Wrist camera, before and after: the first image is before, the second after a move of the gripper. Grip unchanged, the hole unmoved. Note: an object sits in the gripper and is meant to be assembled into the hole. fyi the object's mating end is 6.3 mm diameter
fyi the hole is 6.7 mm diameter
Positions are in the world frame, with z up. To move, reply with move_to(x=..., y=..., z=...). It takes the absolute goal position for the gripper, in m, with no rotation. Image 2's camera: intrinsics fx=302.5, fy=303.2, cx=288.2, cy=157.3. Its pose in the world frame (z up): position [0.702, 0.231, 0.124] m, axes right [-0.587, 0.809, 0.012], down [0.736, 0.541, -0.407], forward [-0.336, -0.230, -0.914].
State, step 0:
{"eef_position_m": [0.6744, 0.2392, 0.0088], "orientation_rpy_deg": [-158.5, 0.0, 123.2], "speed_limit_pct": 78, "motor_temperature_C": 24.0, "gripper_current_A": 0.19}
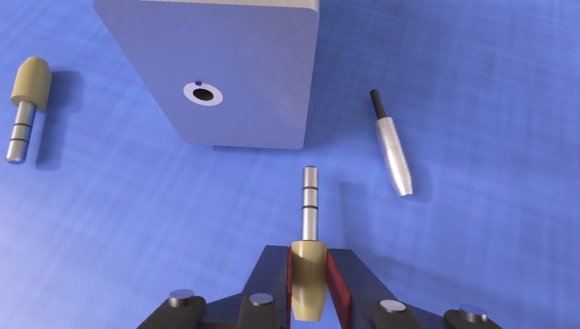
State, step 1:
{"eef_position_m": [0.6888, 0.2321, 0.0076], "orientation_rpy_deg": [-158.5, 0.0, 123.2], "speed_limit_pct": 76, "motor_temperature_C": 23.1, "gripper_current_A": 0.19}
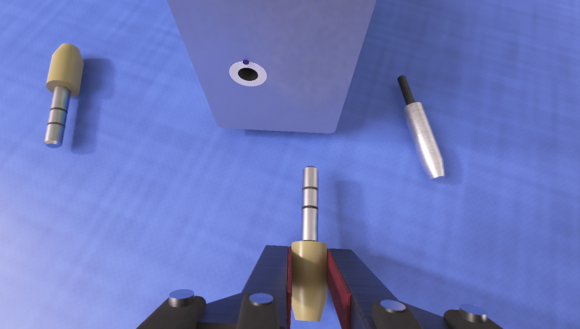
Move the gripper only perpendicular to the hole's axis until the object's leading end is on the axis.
move_to(x=0.7018, y=0.2122, z=0.0398)

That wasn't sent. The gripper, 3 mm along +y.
move_to(x=0.6888, y=0.2351, z=0.0076)

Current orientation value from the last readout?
[-158.5, 0.0, 123.2]
